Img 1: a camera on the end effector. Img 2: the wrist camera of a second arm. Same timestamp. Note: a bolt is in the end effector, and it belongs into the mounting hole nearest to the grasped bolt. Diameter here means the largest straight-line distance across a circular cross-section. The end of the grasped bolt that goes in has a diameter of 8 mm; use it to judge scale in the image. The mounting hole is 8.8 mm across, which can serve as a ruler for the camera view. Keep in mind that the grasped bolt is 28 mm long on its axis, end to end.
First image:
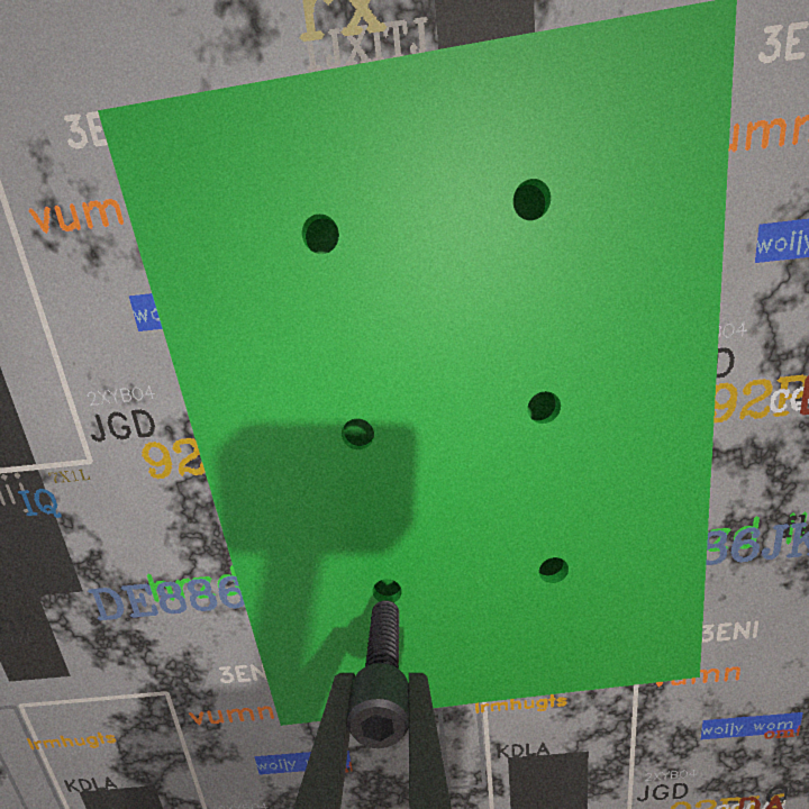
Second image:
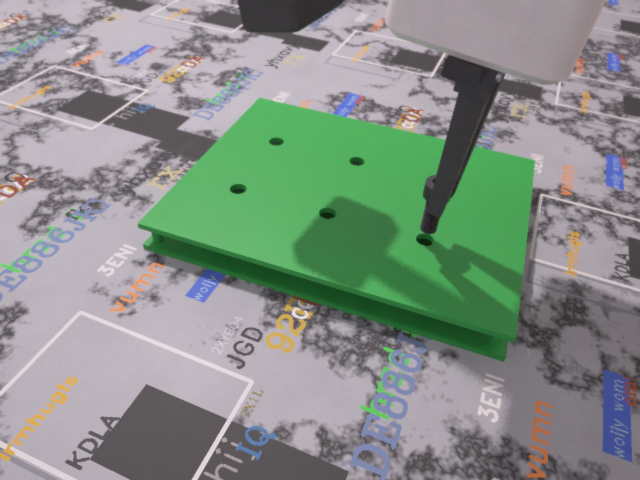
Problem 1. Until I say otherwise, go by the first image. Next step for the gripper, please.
It's lined up and straight, so push it straight in.
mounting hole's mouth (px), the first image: [387, 591]
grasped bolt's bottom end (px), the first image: [385, 611]
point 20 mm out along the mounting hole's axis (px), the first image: [382, 655]
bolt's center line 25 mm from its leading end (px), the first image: [378, 712]
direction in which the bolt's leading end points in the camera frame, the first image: [0.00, -0.21, 0.98]
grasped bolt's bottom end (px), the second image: [428, 229]
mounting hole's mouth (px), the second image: [425, 239]
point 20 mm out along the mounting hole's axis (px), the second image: [433, 207]
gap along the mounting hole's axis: 7 mm
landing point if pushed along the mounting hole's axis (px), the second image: [425, 239]
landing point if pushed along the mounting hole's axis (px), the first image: [386, 592]
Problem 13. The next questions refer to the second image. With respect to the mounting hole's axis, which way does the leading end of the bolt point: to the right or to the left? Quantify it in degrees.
0 degrees
